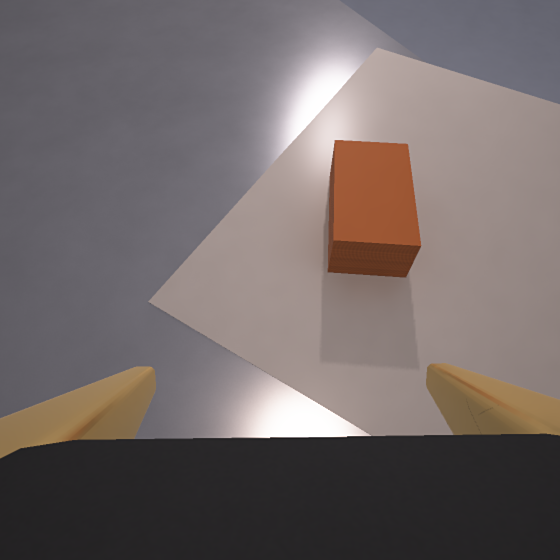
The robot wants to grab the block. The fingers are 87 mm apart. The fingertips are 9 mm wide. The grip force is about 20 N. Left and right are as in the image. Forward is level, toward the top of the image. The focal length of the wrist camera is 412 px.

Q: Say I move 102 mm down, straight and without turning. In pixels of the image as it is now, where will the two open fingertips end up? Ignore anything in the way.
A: (204, 443) and (368, 441)

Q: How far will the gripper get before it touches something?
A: All the way

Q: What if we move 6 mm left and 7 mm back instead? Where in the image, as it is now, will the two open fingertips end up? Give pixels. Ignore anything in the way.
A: (132, 400) and (411, 397)

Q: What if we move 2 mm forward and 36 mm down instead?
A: (179, 404) and (398, 401)

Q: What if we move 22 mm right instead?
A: (222, 379) and (493, 375)
